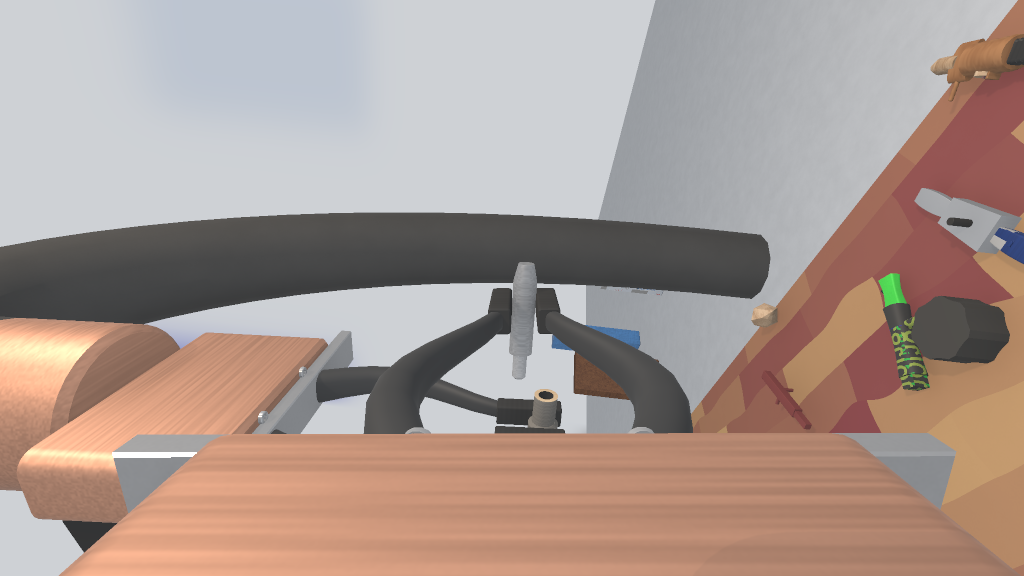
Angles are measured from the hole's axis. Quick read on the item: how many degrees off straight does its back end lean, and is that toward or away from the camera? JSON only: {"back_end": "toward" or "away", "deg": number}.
{"back_end": "away", "deg": 4}
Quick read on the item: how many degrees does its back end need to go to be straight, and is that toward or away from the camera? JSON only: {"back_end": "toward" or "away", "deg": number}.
{"back_end": "toward", "deg": 4}
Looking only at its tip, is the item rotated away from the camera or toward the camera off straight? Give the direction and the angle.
Toward the camera, 4°
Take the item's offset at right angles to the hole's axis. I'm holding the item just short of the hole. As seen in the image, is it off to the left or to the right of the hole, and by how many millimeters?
To the left, 12 mm
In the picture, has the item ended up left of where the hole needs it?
Yes
